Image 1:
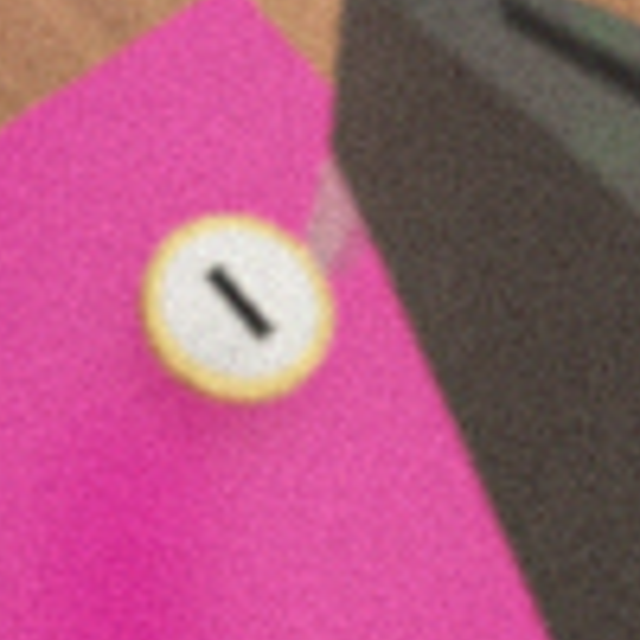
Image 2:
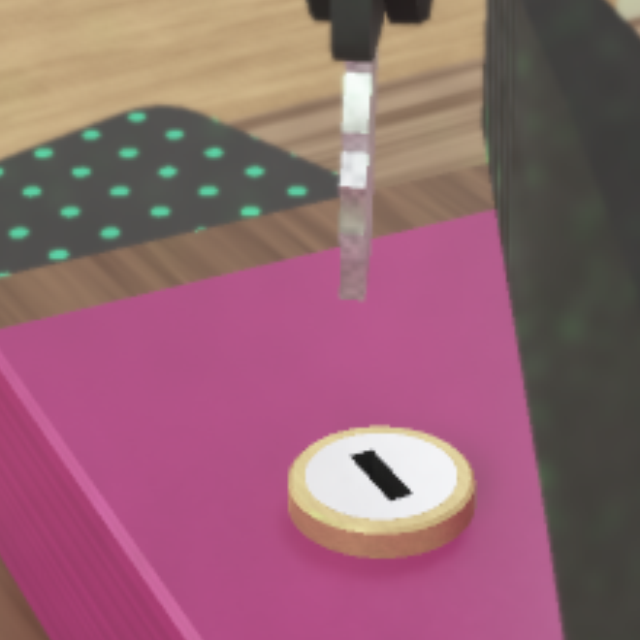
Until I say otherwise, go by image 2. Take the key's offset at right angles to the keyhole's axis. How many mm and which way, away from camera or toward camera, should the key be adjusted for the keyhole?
2.0 mm toward the camera.

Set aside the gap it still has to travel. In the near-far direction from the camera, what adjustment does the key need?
Move it nearer the camera.

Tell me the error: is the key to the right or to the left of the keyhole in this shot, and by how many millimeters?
To the left, 2.4 millimeters

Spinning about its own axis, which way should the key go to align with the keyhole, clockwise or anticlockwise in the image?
It should go anticlockwise.

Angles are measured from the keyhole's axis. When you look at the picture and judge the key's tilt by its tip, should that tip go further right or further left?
The tip should go further right.

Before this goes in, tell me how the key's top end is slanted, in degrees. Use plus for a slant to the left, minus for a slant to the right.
-2°

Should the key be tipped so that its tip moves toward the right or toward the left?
Its tip should move toward the right.
